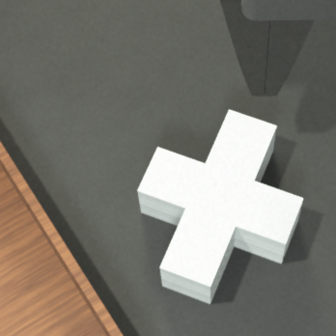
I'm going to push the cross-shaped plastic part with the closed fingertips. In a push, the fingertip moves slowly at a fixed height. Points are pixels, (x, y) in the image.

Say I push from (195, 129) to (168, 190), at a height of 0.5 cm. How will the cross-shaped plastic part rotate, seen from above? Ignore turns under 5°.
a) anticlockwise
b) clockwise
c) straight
a
